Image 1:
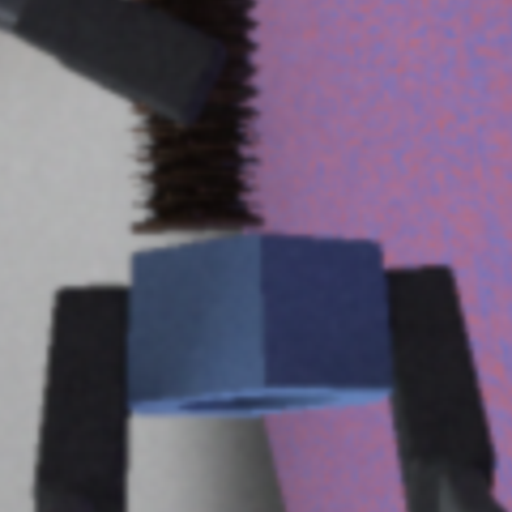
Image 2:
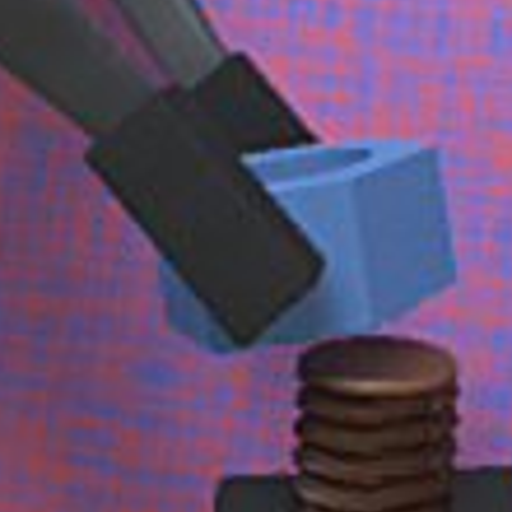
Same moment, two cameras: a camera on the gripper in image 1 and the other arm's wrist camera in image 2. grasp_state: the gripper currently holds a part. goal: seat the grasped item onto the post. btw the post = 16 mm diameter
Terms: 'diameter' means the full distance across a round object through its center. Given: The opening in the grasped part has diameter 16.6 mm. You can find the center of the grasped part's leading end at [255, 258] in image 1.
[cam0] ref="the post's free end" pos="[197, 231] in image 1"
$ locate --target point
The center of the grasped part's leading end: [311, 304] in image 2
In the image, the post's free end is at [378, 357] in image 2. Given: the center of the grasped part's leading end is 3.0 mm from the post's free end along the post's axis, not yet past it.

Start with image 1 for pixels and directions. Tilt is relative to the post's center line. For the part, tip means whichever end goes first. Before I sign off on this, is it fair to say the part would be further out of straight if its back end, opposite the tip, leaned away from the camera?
No
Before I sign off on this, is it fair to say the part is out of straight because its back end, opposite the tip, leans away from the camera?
No
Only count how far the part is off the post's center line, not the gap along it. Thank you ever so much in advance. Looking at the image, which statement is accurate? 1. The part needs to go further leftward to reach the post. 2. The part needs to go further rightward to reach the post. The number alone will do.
1
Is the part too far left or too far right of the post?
right
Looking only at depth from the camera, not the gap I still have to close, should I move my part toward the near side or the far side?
Toward the far side.
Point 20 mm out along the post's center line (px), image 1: [201, 433]
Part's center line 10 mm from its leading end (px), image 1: [258, 363]
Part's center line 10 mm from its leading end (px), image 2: [295, 203]
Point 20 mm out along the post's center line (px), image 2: [386, 143]
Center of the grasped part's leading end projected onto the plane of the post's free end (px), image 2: [310, 335]
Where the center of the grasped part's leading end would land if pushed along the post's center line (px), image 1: [254, 228]
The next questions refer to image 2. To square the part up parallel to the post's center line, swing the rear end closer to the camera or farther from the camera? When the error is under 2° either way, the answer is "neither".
neither
